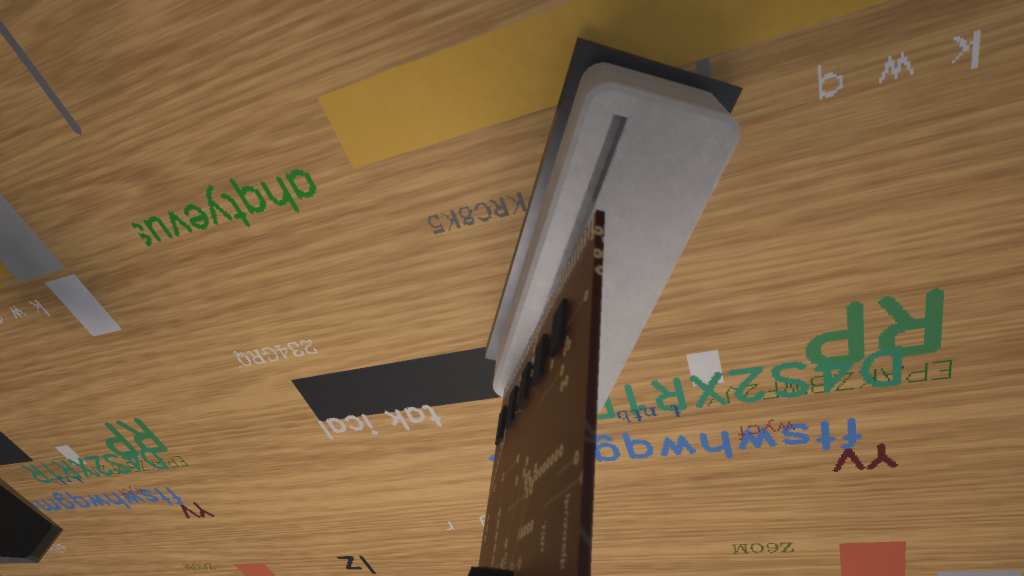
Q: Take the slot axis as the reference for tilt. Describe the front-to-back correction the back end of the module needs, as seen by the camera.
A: Leaning toward the camera

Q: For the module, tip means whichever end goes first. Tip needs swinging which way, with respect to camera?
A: Away from the camera.

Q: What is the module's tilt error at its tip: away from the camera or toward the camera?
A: The tip is off by 20° toward the camera.

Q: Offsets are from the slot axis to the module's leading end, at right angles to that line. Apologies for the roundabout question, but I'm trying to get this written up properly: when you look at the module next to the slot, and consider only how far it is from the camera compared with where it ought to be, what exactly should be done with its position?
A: Move it closer to the camera

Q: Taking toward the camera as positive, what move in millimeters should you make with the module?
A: 3.8 mm

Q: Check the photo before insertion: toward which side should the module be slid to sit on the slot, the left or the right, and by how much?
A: The right, 5.0 mm

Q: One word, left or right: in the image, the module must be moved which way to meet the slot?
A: right

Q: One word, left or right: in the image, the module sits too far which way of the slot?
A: left

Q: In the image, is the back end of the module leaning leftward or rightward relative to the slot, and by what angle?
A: Leftward, 4°

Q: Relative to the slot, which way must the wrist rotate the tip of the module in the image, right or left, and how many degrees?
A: Left, 4 degrees

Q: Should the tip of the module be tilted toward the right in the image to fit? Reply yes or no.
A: no
